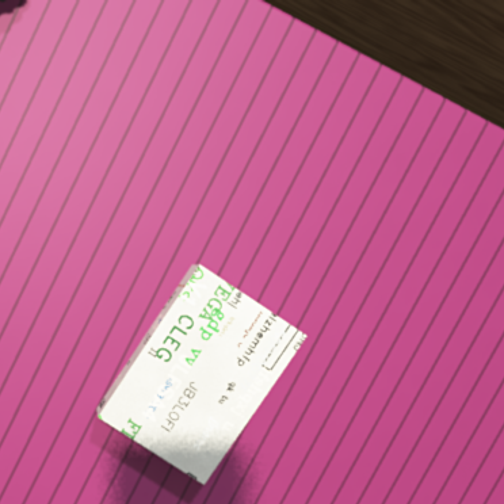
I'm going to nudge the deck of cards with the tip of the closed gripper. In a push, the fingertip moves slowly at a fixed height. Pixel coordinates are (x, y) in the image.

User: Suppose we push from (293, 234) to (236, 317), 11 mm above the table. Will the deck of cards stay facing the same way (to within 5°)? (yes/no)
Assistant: yes
